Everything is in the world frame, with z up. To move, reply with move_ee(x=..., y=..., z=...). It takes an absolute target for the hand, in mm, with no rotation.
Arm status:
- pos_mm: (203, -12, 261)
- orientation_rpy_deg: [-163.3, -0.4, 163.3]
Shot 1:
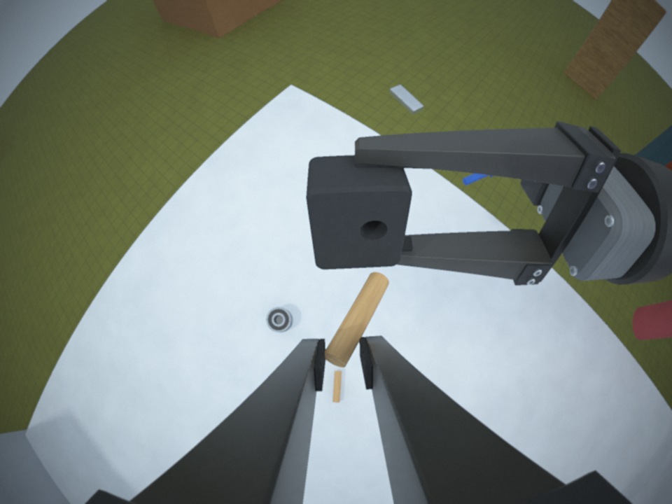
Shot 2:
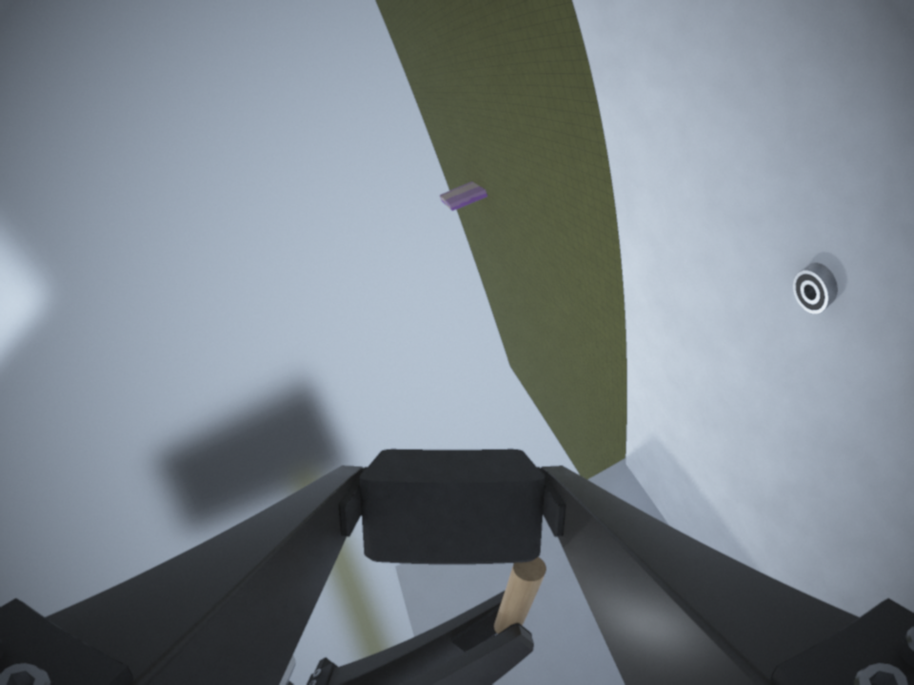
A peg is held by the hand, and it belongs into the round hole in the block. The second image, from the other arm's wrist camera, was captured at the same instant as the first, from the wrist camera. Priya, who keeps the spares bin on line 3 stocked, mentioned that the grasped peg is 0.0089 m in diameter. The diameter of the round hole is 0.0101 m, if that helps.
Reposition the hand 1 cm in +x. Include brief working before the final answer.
Now at (203, -12, 261)
Move by (10, 0, 0)
x: 203 + 10 = 213
y: -12 + 0 = -12
z: 261 + 0 = 261
Answer: move_ee(x=213, y=-12, z=261)
